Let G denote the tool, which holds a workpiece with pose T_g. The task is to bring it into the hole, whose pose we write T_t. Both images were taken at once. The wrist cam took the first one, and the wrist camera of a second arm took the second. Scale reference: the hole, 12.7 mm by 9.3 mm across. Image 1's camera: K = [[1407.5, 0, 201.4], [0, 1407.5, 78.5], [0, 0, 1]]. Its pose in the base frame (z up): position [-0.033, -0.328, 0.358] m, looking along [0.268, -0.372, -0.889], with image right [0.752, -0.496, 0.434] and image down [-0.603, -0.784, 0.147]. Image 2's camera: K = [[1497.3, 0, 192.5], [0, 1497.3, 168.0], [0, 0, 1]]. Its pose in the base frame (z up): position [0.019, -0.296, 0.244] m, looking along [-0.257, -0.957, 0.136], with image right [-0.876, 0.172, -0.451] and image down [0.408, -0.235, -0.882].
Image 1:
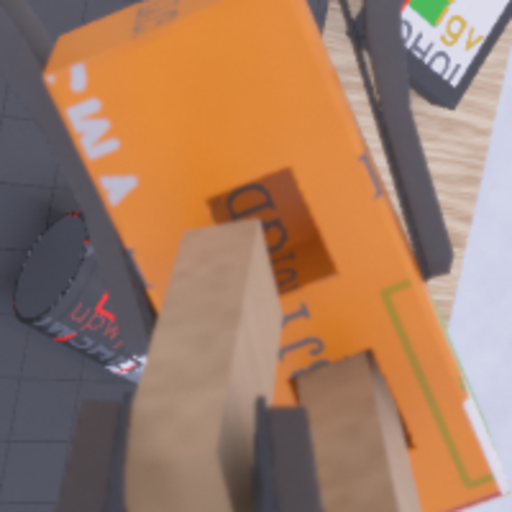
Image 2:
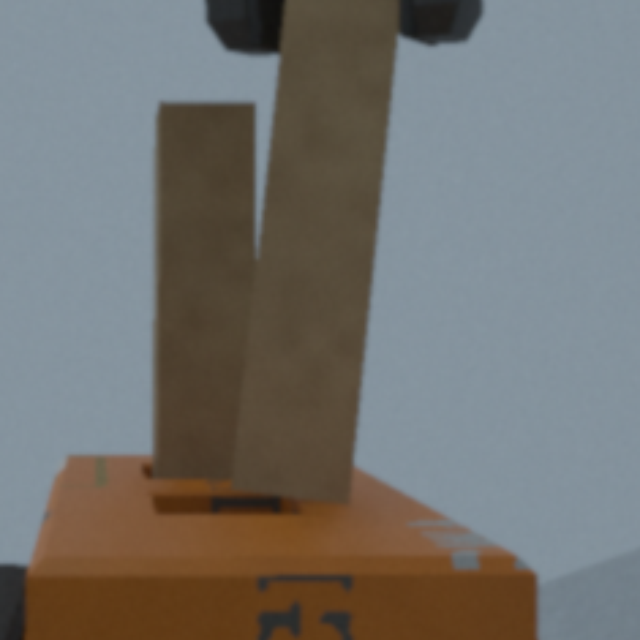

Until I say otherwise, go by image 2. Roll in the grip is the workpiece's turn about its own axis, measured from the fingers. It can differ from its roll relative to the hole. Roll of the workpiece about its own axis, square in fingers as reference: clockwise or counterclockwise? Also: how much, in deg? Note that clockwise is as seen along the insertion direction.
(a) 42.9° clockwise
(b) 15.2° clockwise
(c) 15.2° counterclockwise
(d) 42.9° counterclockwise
c
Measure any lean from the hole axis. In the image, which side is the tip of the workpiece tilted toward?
Left
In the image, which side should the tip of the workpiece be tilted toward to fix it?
Right
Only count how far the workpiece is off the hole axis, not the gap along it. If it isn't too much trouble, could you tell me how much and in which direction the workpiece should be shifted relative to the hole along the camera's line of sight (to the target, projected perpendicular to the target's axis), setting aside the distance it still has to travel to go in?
2.3 mm toward the camera
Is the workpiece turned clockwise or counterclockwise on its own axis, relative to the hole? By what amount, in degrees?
10.2° clockwise
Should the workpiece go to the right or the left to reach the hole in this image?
The left
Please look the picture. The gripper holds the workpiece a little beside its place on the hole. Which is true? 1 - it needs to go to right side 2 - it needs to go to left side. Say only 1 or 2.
2
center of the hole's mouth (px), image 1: [271, 238]
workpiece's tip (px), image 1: [233, 273]
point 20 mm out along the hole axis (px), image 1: [279, 329]
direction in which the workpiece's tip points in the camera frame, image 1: [0.11, -0.32, 0.94]
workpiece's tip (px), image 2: [293, 489]
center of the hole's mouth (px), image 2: [224, 502]
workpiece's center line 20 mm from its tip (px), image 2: [325, 199]
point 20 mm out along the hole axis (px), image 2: [225, 203]
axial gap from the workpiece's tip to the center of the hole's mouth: 0.7 mm
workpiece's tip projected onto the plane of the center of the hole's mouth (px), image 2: [293, 498]
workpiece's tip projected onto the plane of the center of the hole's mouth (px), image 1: [233, 271]
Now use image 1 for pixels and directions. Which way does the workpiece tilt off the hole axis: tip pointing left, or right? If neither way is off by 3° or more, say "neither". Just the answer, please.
right
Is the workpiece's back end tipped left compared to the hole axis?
yes
